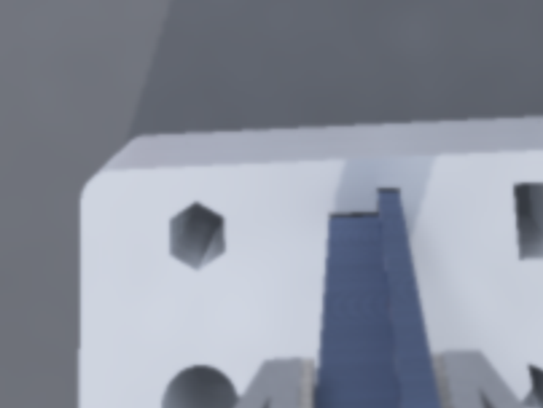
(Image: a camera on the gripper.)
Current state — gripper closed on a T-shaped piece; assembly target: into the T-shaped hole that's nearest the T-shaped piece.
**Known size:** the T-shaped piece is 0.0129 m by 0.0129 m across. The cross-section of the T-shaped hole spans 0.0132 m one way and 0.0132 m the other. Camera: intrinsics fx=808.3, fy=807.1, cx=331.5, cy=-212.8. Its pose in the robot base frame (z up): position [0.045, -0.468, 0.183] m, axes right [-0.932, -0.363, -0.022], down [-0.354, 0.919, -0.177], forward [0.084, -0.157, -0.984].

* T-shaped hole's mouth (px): (365, 228)
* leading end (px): (365, 232)
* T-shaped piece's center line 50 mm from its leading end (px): (374, 388)
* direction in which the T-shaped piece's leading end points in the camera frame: [0.02, 0.18, 0.98]
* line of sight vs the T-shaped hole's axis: 18°
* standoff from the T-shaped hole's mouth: 2 mm
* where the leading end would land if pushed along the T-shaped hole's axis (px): (365, 227)
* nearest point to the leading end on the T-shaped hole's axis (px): (366, 232)
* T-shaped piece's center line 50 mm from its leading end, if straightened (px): (373, 388)

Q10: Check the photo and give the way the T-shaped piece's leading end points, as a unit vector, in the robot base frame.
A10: [0.00, 0.00, -1.00]

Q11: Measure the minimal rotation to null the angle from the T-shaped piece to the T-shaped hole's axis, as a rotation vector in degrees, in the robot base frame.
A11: [0, 0, 0]

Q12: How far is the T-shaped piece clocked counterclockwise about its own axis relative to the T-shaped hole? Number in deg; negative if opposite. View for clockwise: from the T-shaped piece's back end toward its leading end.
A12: 0
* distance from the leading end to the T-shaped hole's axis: 0 mm
